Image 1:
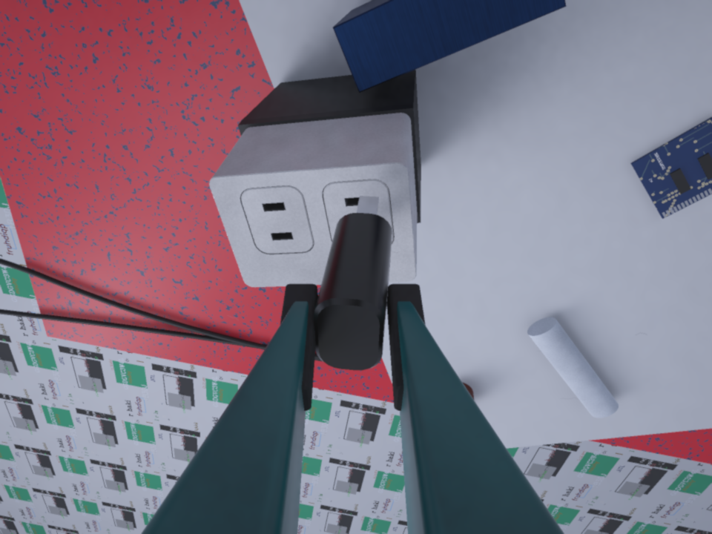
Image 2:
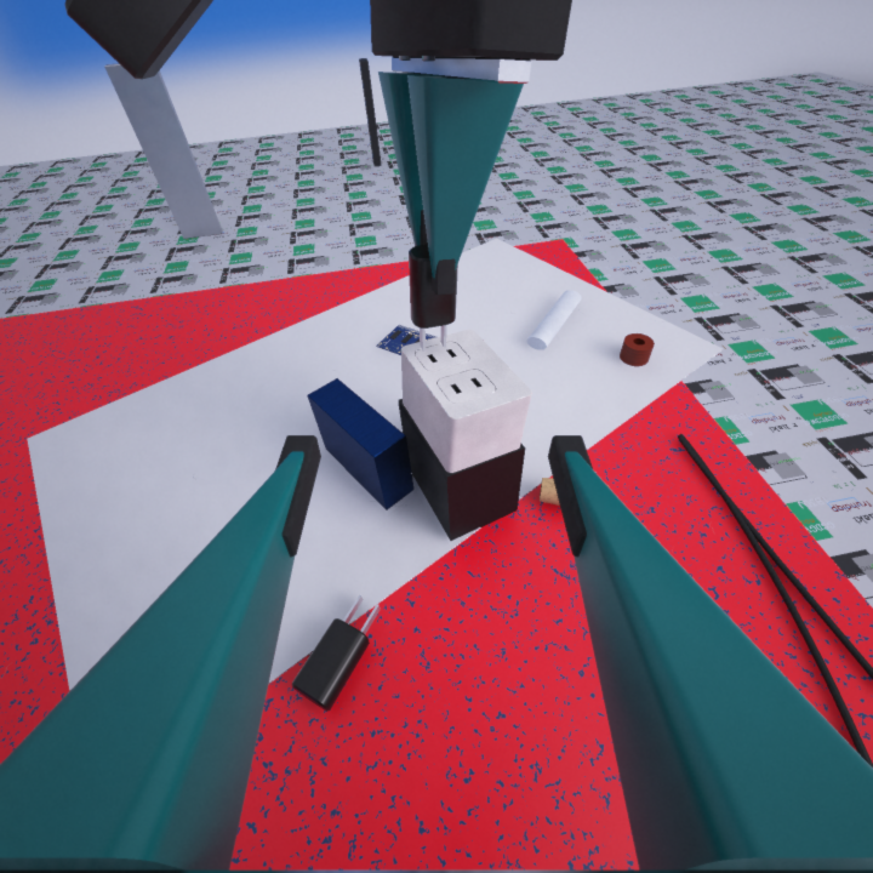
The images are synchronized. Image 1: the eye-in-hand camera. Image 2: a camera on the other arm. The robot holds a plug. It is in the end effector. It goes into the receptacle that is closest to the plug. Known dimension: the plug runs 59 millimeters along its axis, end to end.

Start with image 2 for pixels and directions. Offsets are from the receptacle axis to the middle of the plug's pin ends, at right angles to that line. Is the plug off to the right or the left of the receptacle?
It's off to the left.
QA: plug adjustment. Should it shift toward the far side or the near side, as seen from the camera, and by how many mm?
Near side, 2 mm
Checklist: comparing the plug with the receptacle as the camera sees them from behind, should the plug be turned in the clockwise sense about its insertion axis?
No
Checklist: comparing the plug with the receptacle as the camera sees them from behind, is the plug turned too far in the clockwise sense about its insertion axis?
Yes
